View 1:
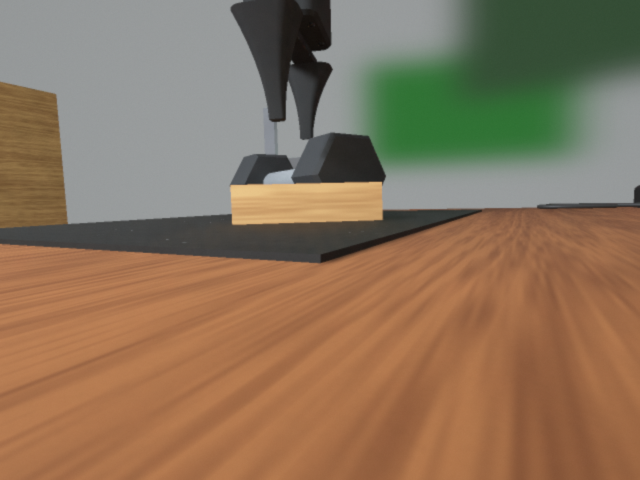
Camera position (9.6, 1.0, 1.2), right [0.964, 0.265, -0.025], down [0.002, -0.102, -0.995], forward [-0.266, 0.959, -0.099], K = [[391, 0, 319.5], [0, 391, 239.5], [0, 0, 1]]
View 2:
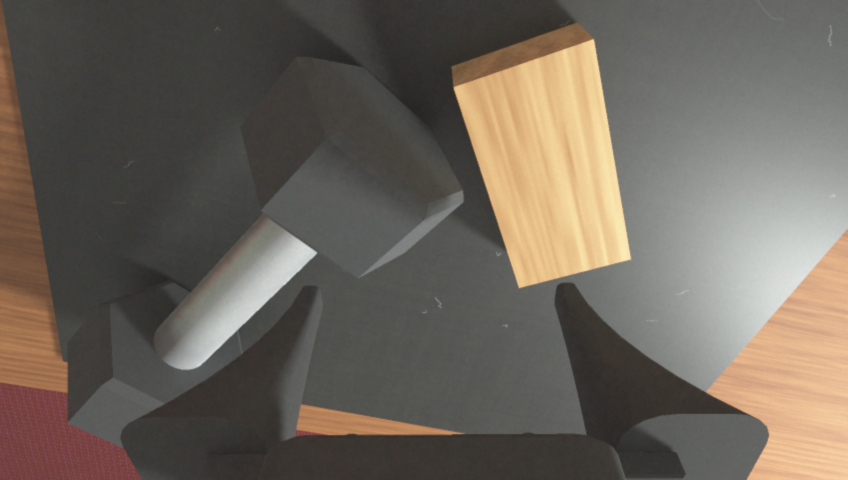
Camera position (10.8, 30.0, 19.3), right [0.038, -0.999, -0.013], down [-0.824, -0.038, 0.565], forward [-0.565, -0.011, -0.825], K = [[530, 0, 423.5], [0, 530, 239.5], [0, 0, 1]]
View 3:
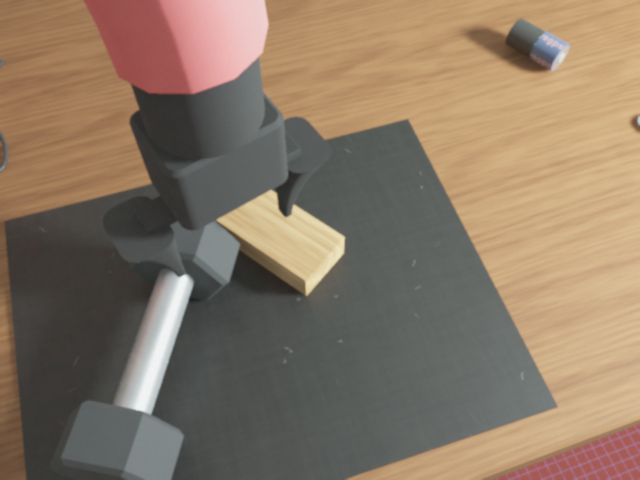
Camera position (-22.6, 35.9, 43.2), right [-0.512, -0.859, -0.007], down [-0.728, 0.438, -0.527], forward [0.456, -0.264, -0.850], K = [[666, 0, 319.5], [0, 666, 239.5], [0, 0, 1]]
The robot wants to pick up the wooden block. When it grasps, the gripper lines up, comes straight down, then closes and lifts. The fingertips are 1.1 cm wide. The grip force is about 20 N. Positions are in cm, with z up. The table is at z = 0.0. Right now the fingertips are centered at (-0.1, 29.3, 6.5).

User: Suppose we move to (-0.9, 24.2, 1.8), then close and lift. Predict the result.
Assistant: It's held firmly, and lifts cleanly.

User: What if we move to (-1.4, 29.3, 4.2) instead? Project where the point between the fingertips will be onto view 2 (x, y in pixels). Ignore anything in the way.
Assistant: (435, 282)

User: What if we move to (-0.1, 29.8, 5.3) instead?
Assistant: (423, 273)

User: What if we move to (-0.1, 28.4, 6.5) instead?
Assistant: (465, 296)

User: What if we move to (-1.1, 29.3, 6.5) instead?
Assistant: (436, 318)

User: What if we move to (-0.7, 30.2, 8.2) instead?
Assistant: (405, 347)

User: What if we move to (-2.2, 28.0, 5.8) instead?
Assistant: (472, 329)

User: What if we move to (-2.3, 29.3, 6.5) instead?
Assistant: (434, 346)
